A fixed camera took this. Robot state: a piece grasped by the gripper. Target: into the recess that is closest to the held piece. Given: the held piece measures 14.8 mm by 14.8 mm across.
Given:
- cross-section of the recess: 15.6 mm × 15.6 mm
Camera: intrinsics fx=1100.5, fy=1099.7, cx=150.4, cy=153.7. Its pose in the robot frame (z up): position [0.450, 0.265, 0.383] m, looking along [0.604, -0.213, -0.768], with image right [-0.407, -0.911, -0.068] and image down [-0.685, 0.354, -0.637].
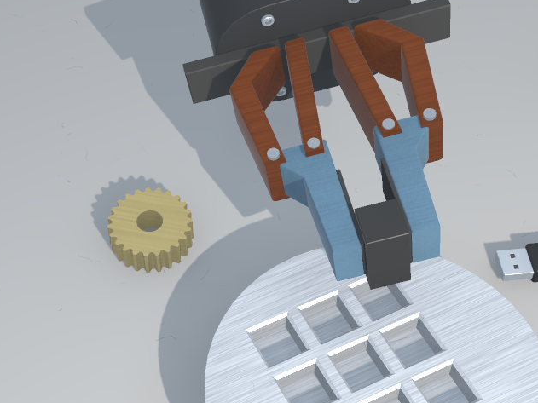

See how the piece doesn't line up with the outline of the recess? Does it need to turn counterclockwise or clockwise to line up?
counterclockwise
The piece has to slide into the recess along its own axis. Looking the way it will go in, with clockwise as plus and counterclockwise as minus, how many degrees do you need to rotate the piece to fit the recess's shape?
-15°
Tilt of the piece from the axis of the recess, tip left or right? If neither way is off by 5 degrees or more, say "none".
Right
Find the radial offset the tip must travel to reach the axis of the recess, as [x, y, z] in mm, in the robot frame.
[-0.2, 0.0, 0.0]
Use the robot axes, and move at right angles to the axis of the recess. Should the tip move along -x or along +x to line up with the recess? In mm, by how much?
-x, 0.2 mm
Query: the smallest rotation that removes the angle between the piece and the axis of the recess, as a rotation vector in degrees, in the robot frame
[9, 0, 0]
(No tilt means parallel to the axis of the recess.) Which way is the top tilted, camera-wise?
Toward the camera.
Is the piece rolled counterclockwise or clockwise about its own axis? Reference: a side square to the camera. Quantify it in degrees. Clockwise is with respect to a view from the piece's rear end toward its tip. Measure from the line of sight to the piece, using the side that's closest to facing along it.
Counterclockwise, 13 degrees
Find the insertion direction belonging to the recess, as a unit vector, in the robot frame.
[0.00, 0.00, -1.00]
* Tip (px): (384, 267)
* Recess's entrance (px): (380, 294)
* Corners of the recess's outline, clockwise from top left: (351, 286), (387, 271), (409, 302), (373, 318)
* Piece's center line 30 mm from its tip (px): (381, 224)
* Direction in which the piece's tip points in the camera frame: [0.20, 0.57, 0.79]
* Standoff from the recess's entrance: 17.5 mm
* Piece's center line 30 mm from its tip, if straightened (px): (393, 218)
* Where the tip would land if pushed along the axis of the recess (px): (380, 293)
